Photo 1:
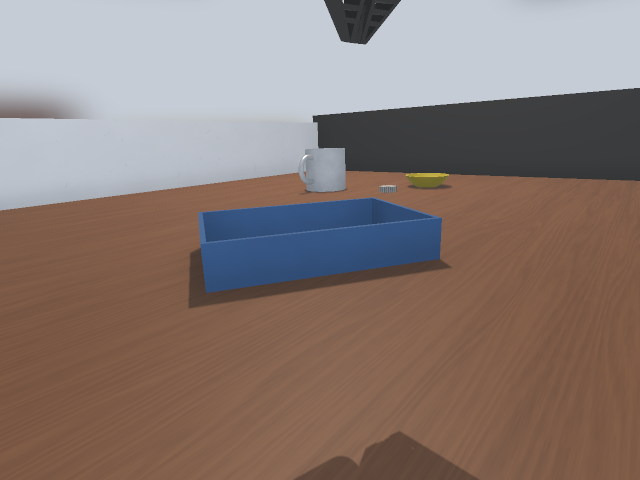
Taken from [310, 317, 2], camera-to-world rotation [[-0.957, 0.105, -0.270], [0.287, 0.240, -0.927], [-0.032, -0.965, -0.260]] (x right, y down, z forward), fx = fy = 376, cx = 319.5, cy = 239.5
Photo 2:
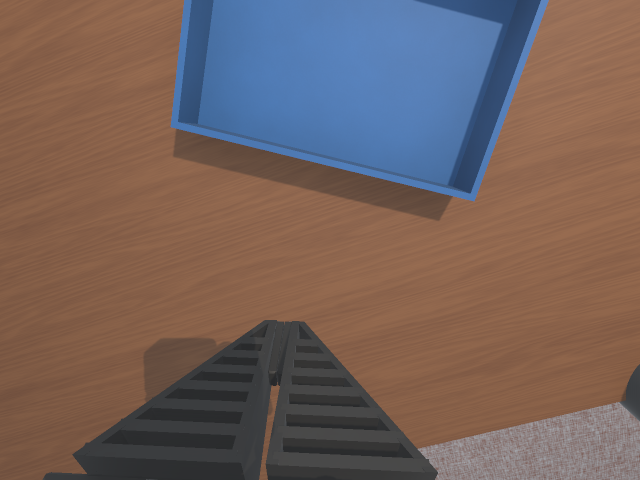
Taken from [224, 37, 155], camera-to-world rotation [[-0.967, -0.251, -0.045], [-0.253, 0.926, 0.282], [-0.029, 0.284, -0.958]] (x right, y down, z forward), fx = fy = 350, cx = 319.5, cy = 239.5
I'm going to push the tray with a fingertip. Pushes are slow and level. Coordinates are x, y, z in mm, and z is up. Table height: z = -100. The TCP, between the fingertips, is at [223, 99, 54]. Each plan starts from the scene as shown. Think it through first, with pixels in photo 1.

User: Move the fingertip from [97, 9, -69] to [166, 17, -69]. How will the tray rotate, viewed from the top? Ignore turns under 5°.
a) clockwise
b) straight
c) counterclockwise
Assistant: Center of mass: [310, 241]
Path: [441, 211] to [380, 219]
Looking along the push, its line passes 32 mm left of the center of mass.
Pushing on the left turns it clockwise.
Answer: a

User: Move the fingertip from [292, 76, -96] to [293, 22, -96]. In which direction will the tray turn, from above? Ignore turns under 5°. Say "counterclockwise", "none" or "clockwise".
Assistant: Center of mass: [310, 241]
Path: [246, 291] to [238, 267]
Looking along the push, its line passes 70 mm left of the center of mass.
Pushing on the left turns it clockwise.
Answer: clockwise

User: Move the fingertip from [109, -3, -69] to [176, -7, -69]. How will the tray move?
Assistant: Center of mass: [310, 241]
Path: [423, 210] to [359, 215]
The line of the push goes through the center of mass.
That leaves almost no lever to turn it.
Answer: It slides along with almost no turn.
